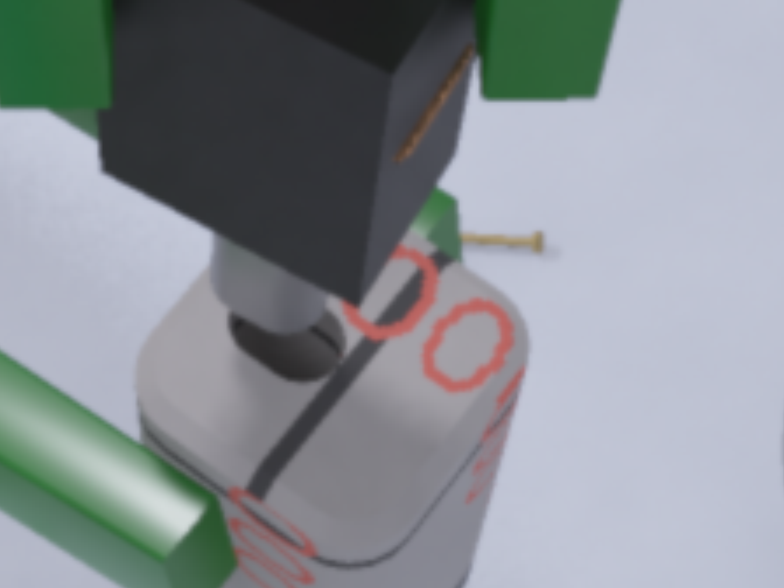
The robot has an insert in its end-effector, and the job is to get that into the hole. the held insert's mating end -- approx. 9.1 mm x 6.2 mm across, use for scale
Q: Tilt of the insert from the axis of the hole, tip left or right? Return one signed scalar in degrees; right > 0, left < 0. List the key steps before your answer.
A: Tip at (268, 292)
30 mm back along its center line: (284, 81)
If it were straight, that would be at (273, 102)
The difference has a component of 10.5 px right
At about 15.65 px/mm, that's 10.5 / 15.65 = 0.7 mm
Its rear end leans asin(0.7 / 30) = 1° that way, so its tip points left
Answer: -1
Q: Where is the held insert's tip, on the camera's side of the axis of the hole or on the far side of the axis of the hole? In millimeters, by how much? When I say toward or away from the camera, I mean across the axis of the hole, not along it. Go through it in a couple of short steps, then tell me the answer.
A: Tip at (268, 292), hole at (286, 331)
Gap along the axis ≈ 6.2 mm
Pushed straight in, it lands at (267, 325)
Its miss has a component of 5.3 px away from the camera
Scale that way ≈ 12.0 px/mm
Offset = 5.3 / 12.0 = 0.4 mm
Answer: Far side, 0.4 mm
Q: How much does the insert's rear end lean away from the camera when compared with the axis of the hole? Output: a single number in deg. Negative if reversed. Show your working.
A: Tip at (268, 292)
30 mm back along its center line: (284, 81)
If it were straight, that would be at (273, 102)
The difference has a component of 22.1 px away from the camera
At about 13.78 px/mm, that's 22.1 / 13.78 = 1.6 mm
Its rear end leans asin(1.6 / 30) = 3° that way, so its tip points towards the camera
Answer: 3
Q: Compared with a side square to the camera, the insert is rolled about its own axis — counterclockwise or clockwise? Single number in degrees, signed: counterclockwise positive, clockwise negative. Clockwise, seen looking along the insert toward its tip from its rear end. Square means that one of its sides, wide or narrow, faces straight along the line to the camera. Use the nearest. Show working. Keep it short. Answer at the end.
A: Across its tip, its midline runs from (222, 267) to (315, 317)
Square to the camera, that would run from (214, 288) to (322, 296)
So it's rolled about 26° clockwise
Answer: -26
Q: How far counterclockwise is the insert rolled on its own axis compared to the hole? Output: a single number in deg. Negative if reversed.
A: 7
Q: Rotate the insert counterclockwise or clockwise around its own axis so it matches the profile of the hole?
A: Clockwise
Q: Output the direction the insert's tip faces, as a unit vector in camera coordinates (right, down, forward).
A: [0.00, 0.48, 0.88]
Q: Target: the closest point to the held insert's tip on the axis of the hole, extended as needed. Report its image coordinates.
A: (288, 298)
